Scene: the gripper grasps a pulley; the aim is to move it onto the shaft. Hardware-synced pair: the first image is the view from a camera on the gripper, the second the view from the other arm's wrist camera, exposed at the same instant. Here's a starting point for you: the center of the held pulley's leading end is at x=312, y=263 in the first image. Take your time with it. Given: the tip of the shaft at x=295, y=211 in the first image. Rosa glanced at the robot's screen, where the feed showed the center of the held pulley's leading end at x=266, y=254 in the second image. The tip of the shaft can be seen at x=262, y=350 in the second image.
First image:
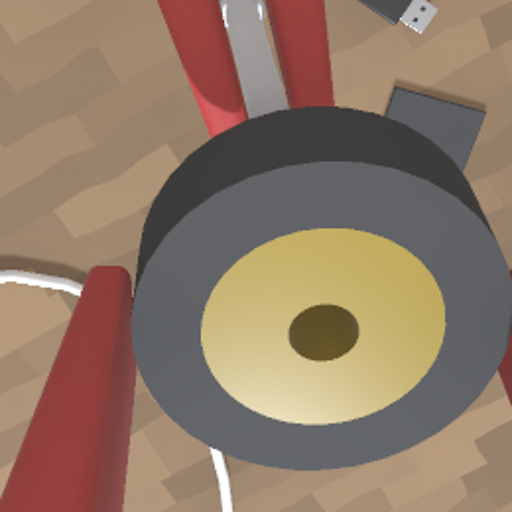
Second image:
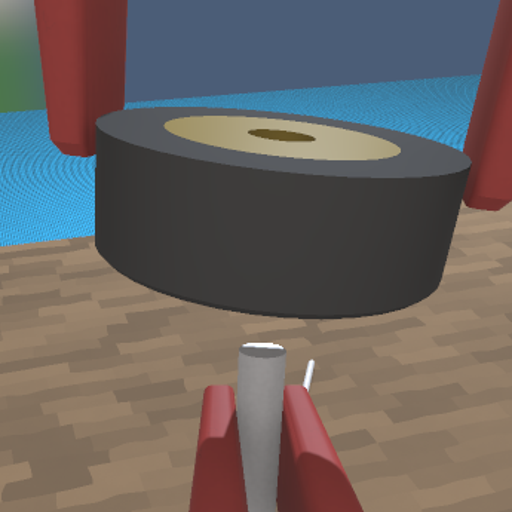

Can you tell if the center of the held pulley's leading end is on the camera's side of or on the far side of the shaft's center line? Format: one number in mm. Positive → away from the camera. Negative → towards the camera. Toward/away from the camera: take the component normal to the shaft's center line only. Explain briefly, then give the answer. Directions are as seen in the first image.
The first image: leading end at x=312, y=263, shaft at x=295, y=211
The second image: leading end at x=266, y=254, shaft at x=262, y=350
Let g be the gap along the axis, d the offset away from the first image's camera, and s the offset to the right in the first image
s ≈ 0.4 mm
In the first image it looks 6.8 mm out along the axis: 0.59 g + 0.8 d = 6.8
In the second image it looks 12.1 mm out along the axis: 0.95 g + 0.32 d - 0.05 s = 12.1
Solving: g = 13.2 mm, d = -1.2 mm
So: -1.2
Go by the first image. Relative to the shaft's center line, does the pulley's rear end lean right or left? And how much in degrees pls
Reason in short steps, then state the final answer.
Leading end at x=312, y=263
10 mm back along its center line: x=320, y=310
If it were straight, that would be at x=326, y=316
The difference has a component of 5.0 px left
At about 8.59 px/mm, that's 5.0 / 8.59 = 0.6 mm
Its rear end leans asin(0.6 / 10) = 3° that way, so its leading end points right
So: Left, 3°
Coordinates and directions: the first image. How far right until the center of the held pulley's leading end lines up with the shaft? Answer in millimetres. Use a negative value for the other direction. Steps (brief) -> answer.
Leading end at x=312, y=263, shaft at x=295, y=211
Gap along the axis ≈ 13.2 mm
Pushed straight on, it lands at x=296, y=203
Its miss has a component of 3.0 px right
Scale that way ≈ 7.35 px/mm
Offset = 3.0 / 7.35 = 0.4 mm
So: -0.4
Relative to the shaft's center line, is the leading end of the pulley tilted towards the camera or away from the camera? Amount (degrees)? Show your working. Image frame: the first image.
Leading end at x=312, y=263
10 mm back along its center line: x=320, y=310
If it were straight, that would be at x=326, y=316
The difference has a component of 7.0 px towards the camera
At about 6.3 px/mm, that's 7.0 / 6.3 = 1.1 mm
Its rear end leans asin(1.1 / 10) = 6° that way, so its leading end points away from the camera
So: Away, 6°
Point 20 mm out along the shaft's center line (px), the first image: x=320, y=307
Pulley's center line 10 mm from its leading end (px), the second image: x=276, y=173
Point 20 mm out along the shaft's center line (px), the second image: x=270, y=197
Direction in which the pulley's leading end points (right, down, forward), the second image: [-0.09, 0.87, 0.49]
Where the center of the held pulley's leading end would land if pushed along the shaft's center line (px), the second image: x=260, y=353
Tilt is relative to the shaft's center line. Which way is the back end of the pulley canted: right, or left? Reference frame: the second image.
It's canted right.
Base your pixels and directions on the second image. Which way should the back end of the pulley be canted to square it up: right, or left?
It should be canted left.
